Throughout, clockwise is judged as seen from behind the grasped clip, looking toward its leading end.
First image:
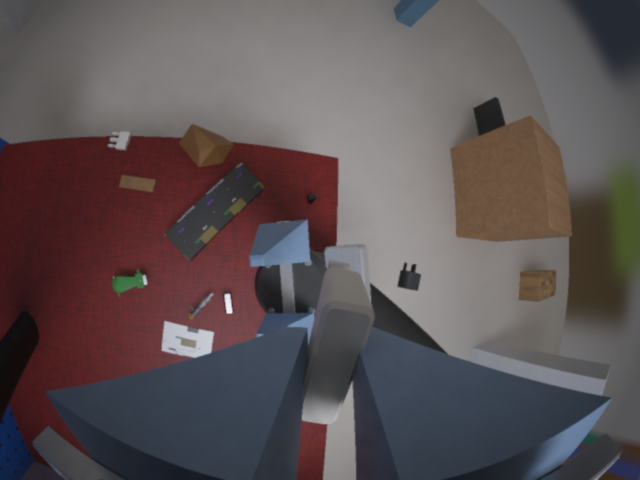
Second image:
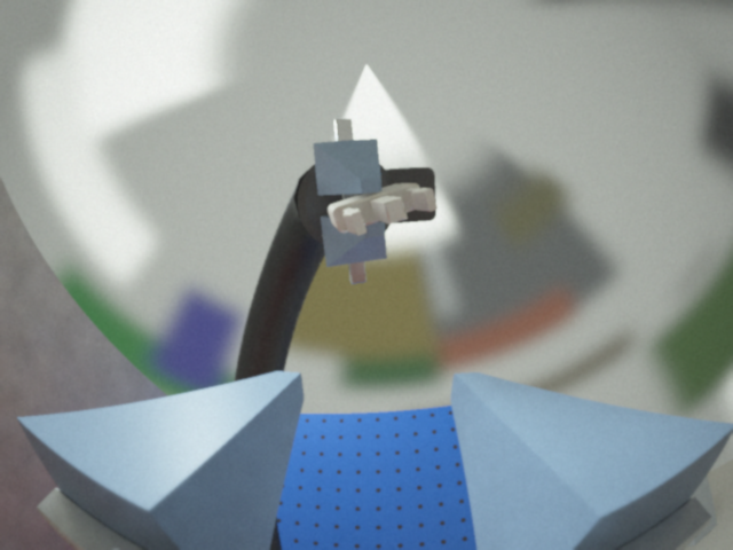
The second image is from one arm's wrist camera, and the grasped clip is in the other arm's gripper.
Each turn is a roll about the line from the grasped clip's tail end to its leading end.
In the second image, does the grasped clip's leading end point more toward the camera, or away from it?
toward

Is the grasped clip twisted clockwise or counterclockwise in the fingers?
clockwise
